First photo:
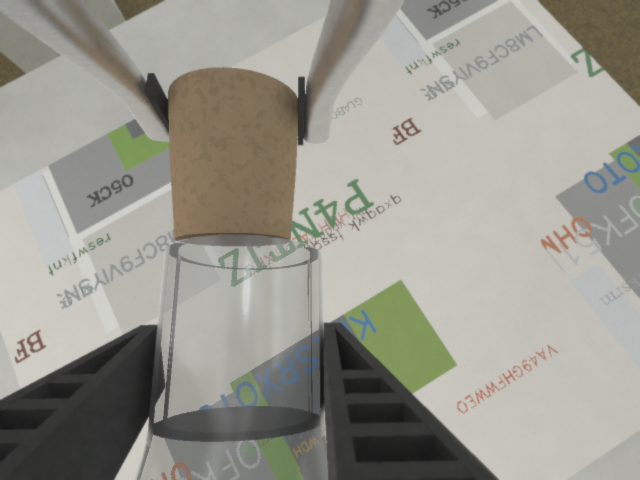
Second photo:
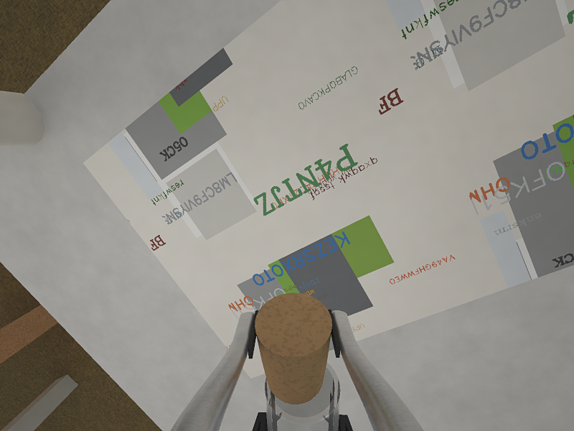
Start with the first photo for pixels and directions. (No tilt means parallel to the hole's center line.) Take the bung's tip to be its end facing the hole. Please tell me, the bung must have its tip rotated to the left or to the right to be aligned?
To the left.
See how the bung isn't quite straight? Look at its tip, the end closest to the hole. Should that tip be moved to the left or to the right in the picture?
Left
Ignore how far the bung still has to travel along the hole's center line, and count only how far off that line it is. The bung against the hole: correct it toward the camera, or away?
toward the camera
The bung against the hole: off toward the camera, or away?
away
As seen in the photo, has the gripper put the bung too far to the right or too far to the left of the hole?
It has put it too far to the left.
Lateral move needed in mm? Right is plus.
3.3 mm
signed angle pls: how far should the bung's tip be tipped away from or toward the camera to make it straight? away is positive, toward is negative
-8°
